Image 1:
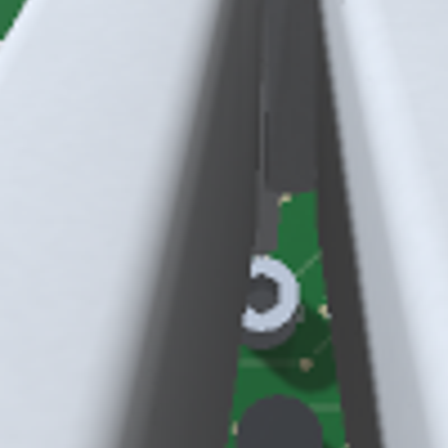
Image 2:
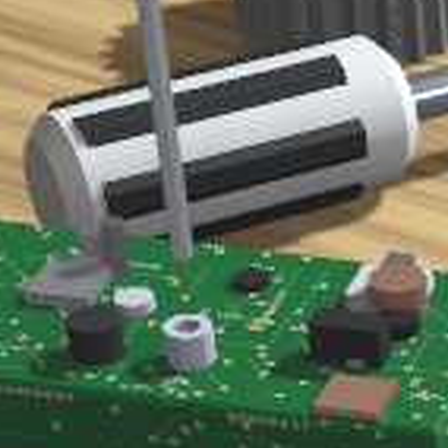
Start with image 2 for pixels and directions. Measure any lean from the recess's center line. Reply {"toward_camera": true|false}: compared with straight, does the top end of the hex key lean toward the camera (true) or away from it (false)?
{"toward_camera": true}
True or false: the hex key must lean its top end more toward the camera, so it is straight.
False
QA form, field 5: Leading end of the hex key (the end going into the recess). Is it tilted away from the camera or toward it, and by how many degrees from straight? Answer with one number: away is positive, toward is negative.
2.0°
